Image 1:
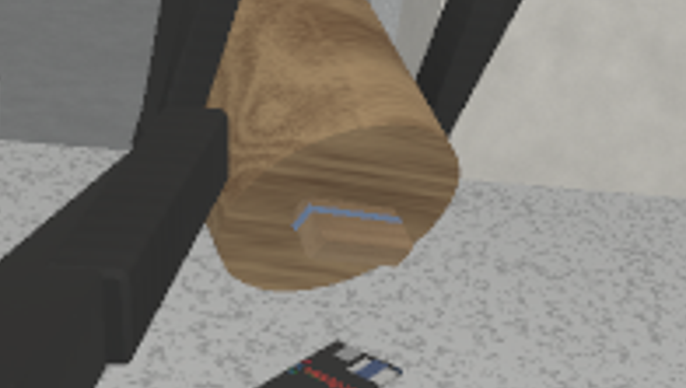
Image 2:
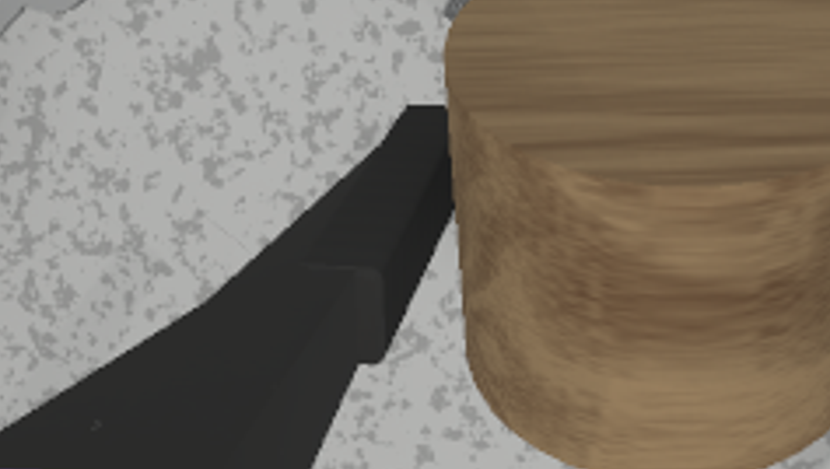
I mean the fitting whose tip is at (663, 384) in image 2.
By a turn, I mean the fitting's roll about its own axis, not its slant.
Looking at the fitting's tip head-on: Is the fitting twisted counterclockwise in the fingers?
No
